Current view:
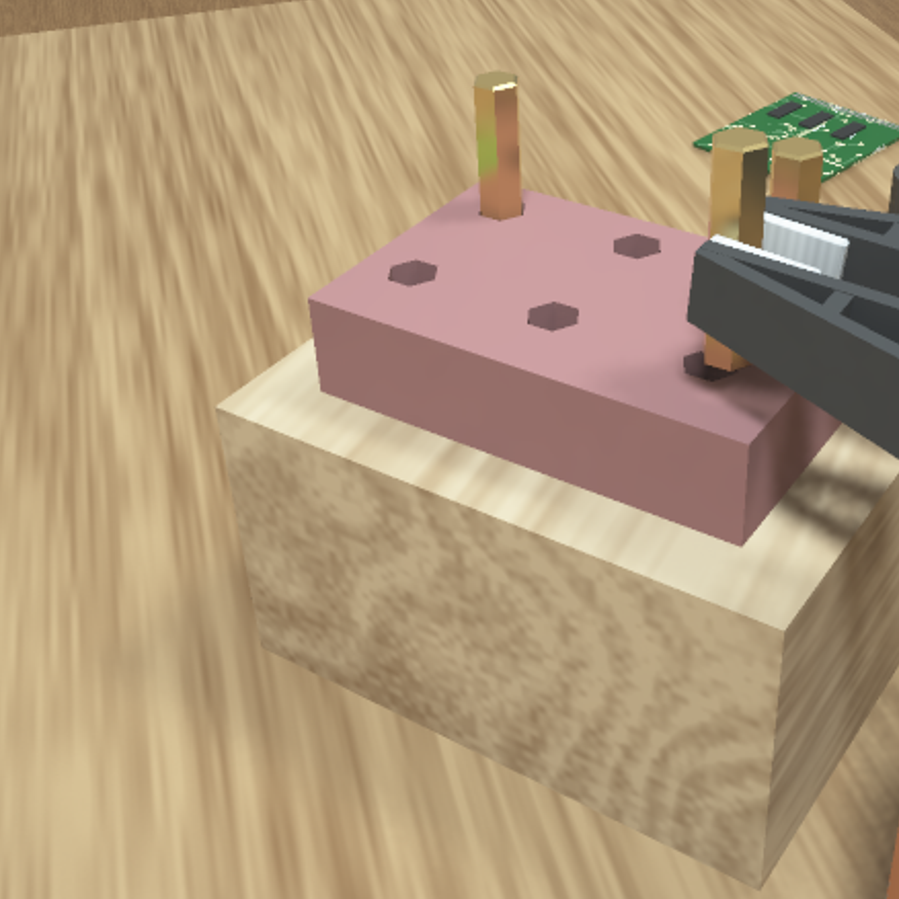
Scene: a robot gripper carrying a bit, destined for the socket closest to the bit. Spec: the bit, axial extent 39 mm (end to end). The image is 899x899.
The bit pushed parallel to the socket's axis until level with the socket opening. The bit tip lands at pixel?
[727, 372]

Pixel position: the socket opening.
[710, 364]

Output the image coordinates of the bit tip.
[728, 359]

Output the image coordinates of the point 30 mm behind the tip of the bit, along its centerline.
[737, 194]

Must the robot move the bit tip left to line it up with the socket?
yes

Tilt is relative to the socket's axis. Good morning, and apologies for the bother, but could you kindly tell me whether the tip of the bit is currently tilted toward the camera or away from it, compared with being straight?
Toward

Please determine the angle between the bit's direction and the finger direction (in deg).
96°

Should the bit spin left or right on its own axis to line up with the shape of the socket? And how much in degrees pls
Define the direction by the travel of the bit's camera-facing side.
left, 1°
